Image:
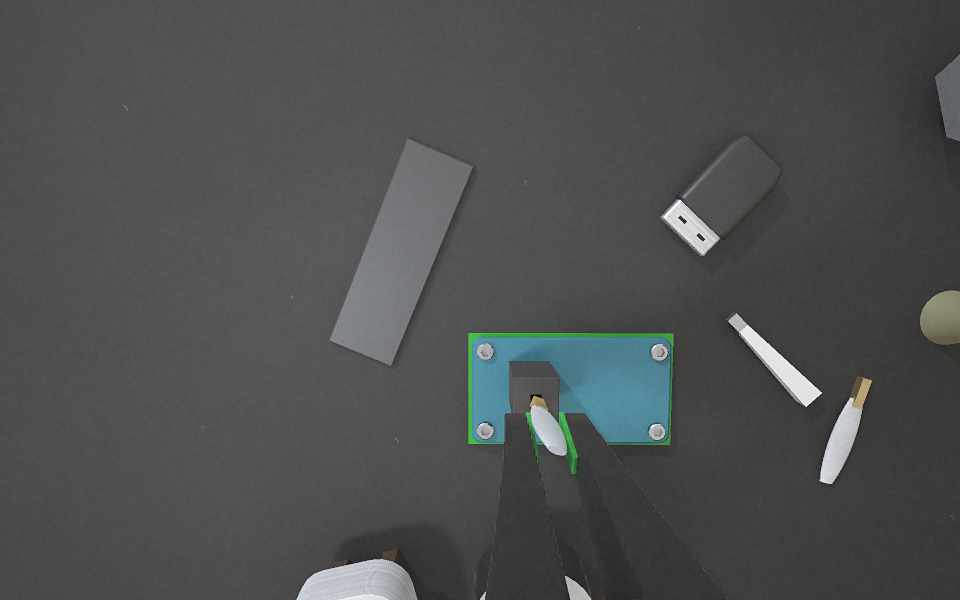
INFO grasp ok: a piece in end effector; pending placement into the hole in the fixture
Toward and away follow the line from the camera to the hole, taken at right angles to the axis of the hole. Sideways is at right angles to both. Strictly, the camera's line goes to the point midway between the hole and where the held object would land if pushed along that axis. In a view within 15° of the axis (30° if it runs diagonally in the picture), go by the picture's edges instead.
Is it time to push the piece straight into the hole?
No. Twist the piece 21.5° counterclockwise, as seen from its rear end. Then push it straight in.
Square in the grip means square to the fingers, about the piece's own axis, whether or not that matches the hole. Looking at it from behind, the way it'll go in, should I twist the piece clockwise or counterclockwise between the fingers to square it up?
counterclockwise
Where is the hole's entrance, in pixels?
[536, 400]
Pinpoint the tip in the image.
[536, 401]
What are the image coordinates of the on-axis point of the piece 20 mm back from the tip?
[544, 419]
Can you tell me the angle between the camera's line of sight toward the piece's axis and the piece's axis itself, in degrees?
16.9
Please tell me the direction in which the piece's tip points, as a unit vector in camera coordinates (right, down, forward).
[0.00, -0.09, 1.00]
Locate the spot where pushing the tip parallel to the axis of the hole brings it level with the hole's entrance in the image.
[536, 400]
